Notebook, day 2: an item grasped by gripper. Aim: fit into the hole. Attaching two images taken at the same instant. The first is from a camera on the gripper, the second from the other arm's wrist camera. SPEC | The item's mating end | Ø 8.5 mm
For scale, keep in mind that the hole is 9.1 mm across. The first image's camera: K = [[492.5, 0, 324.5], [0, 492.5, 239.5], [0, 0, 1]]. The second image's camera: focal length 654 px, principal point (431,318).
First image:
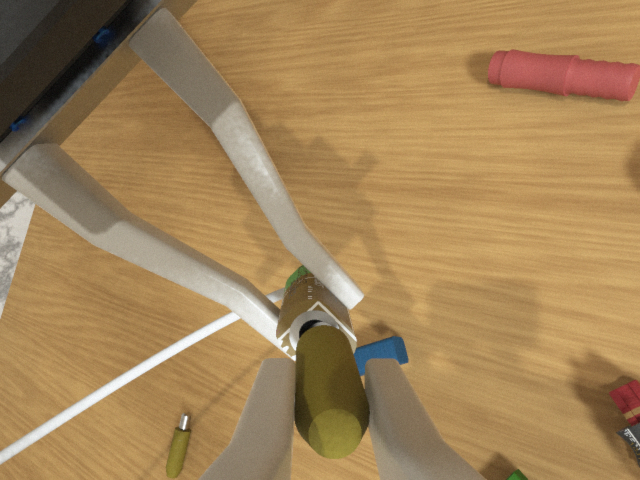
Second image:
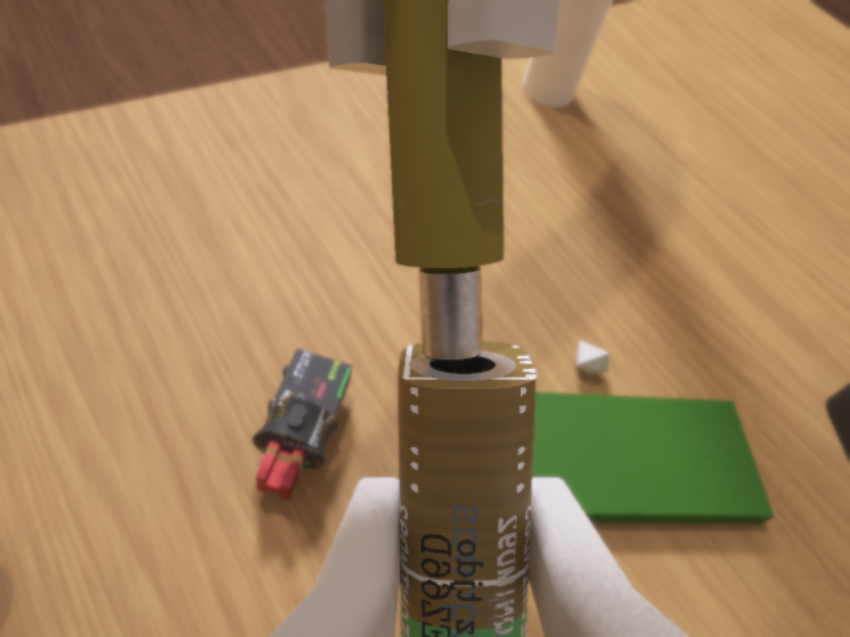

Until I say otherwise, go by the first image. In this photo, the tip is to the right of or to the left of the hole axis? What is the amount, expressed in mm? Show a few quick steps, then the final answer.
Tip at (321,335), hole at (314,334)
Gap along the axis ≈ 0.3 mm
Pushed straight in, it lands at (321,334)
Its miss has a component of 6.6 px to the right
Scale that way ≈ 3.47 px/mm
Offset = 6.6 / 3.47 = 1.9 mm
So: 1.9 mm right
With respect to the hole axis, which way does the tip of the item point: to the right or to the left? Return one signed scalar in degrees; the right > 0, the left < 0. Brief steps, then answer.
Tip at (321,335)
50 mm back along its center line: (333,419)
If it were straight, that would be at (327,427)
The difference has a component of 6.1 px to the right
At about 5.34 px/mm, that's 6.1 / 5.34 = 1.1 mm
Its tail end leans asin(1.1 / 50) = 1° that way, so its tip points to the left
So: -1
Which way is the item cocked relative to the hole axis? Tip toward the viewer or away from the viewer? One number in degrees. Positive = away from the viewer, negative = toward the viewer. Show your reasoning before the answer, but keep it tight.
If it were straight, the item would be seen about 20° from end-on
It's seen about 18° from end-on
Its tail end leans 20 - 18 = 2° toward the viewer, so its tip points away from the viewer
So: +2
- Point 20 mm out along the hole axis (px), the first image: (315,362)
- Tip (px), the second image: (452,359)
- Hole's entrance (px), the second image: (462,364)
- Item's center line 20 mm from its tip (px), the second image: (448,214)
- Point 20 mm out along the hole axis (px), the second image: (464,216)
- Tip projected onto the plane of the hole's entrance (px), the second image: (452,361)
